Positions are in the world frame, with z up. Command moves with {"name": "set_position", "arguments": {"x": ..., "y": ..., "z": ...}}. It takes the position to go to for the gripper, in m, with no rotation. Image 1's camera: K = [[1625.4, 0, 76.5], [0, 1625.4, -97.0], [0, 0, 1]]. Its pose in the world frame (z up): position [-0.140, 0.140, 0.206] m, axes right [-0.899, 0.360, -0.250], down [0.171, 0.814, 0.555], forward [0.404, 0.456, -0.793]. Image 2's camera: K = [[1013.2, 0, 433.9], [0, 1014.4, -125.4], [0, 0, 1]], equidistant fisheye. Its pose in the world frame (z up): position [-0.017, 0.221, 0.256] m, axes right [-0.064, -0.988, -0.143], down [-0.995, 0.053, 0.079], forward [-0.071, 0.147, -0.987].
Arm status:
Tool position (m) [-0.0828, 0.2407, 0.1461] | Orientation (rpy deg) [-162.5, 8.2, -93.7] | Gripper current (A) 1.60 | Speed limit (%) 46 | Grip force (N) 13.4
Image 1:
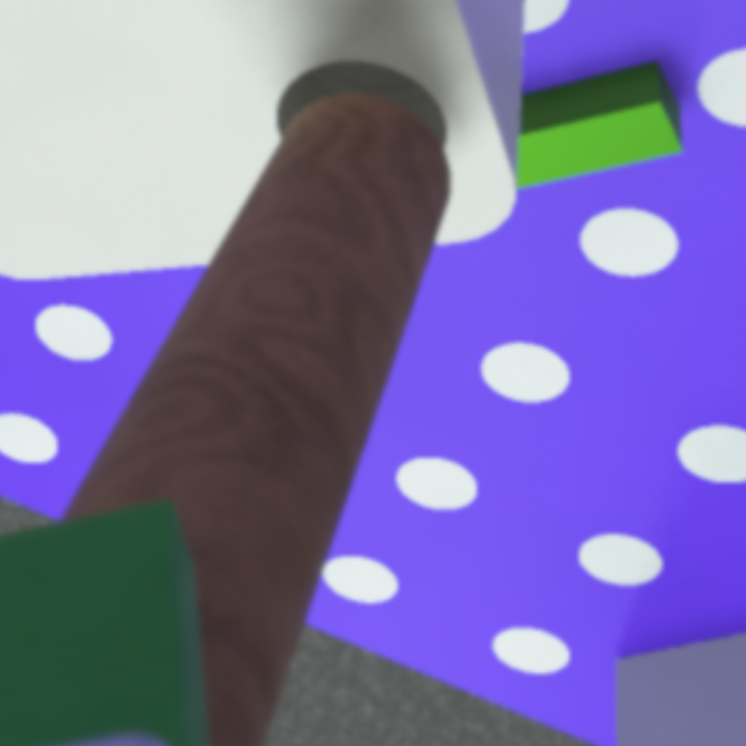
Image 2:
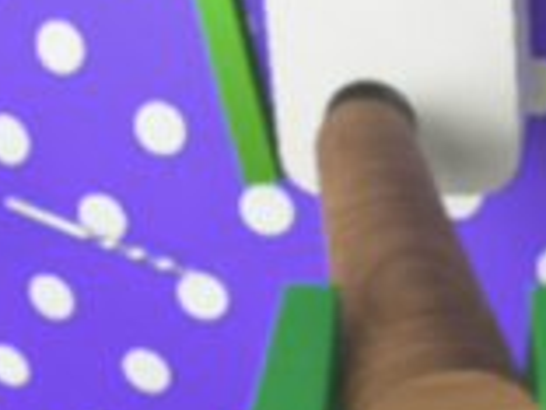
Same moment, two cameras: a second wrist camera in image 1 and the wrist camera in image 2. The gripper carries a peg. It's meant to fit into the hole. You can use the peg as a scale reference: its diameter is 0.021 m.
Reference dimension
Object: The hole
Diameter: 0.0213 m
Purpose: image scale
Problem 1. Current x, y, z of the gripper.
[-0.0828, 0.2407, 0.1461]

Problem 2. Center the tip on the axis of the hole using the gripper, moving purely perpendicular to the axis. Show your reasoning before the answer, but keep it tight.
Now at [-0.0828, 0.2407, 0.1461]
Move by [0.0016, 0.0006, 0.0000]
x: -0.0828 + 0.0016 = -0.0812
y: 0.2407 + 0.0006 = 0.2413
z: 0.1461 + 0.0000 = 0.1461
Answer: {"name": "set_position", "arguments": {"x": -0.0812, "y": 0.2413, "z": 0.1461}}
